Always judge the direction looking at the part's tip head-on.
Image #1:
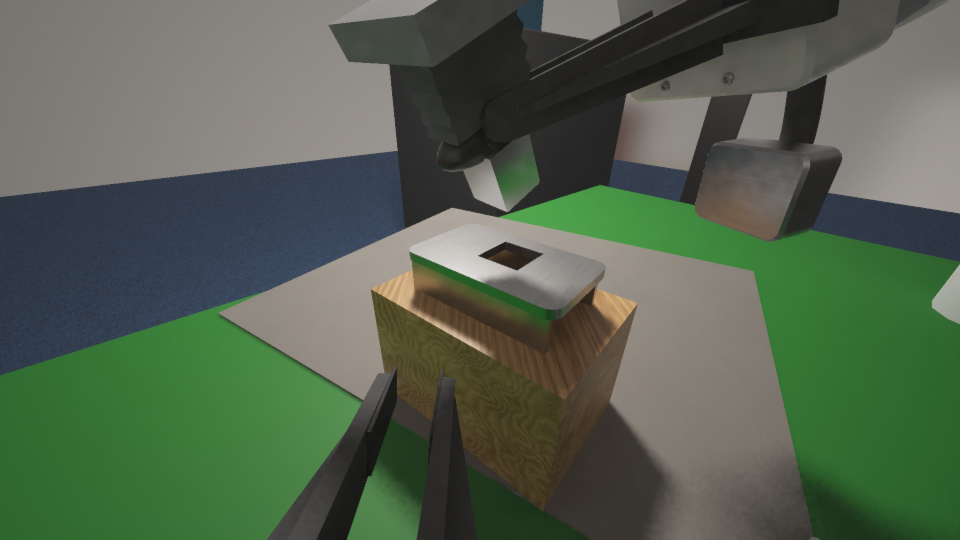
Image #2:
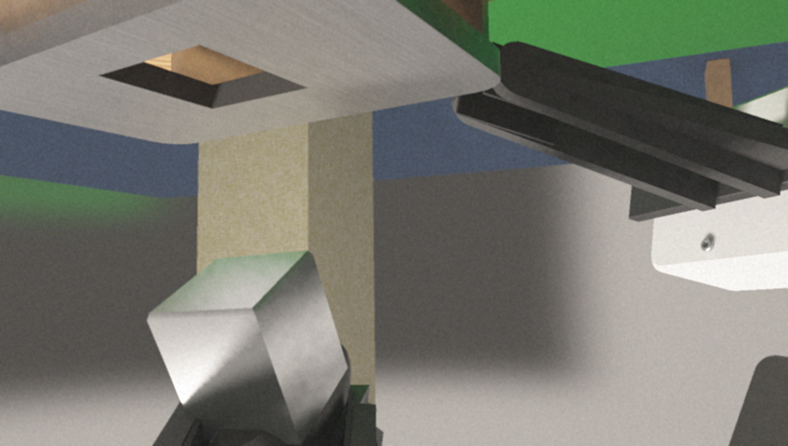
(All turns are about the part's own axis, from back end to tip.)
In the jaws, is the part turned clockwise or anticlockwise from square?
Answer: clockwise

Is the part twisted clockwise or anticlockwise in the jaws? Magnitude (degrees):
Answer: 18.6° clockwise

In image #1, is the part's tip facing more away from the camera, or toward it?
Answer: away
